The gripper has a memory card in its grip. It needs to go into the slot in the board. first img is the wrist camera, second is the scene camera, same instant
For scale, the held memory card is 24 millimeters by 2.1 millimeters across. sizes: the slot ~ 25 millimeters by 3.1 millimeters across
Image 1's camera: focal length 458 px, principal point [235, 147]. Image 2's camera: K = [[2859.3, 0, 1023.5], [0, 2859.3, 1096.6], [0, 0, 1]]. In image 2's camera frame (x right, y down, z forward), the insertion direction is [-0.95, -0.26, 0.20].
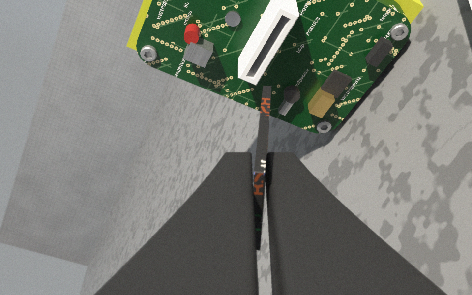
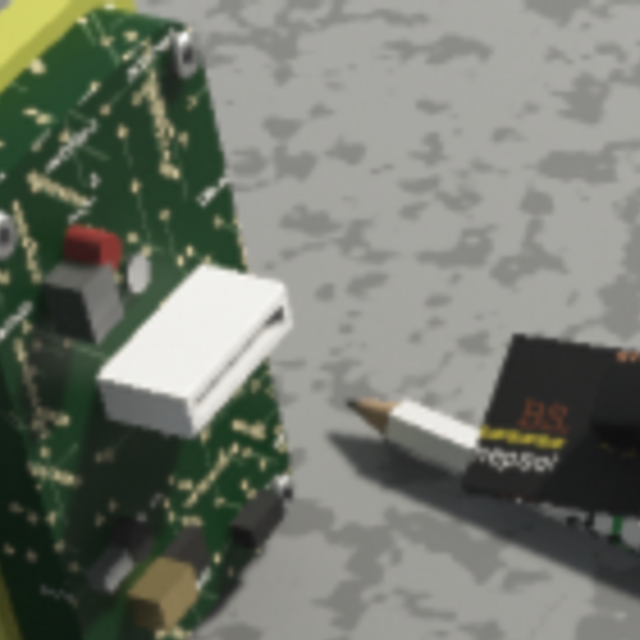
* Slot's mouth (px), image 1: [267, 49]
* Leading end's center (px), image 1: [265, 124]
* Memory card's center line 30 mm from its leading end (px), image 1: [257, 207]
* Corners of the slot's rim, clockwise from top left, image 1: [282, 14], [290, 19], [253, 79], [245, 76]
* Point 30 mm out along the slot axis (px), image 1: [271, 102]
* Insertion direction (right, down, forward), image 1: [0.01, -0.66, 0.75]
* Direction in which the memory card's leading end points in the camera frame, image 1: [0.10, -0.63, 0.77]
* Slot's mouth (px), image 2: [241, 360]
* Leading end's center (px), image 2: [489, 412]
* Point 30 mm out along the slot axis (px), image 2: [430, 404]
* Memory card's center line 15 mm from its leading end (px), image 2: [585, 427]
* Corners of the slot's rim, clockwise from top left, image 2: [281, 303], [285, 321], [199, 419], [194, 401]
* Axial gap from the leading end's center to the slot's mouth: 39.7 mm
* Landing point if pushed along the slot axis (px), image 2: [235, 353]
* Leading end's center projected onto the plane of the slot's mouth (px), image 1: [261, 49]
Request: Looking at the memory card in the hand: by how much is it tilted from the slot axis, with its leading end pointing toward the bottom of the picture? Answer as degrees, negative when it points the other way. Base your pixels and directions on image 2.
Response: 4
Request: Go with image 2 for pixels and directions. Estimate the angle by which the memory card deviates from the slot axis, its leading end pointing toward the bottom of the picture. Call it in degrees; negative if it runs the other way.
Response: 4
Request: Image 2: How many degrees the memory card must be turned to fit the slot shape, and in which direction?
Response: 26° clockwise
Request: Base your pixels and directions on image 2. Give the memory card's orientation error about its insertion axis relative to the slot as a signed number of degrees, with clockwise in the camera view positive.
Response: -26°
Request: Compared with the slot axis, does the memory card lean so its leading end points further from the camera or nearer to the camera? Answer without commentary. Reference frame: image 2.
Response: Further
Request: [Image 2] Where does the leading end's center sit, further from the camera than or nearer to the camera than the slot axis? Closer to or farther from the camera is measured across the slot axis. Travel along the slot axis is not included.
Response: Nearer
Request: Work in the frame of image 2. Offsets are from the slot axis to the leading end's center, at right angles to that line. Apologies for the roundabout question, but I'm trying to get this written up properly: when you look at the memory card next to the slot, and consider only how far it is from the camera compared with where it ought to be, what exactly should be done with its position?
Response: Move it farther from the camera
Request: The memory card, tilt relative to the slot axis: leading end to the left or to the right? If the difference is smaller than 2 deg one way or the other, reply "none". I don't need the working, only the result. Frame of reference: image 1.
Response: Right
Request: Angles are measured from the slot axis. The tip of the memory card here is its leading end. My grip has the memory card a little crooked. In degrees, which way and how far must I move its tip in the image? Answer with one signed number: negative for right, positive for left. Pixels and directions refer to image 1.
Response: 5°
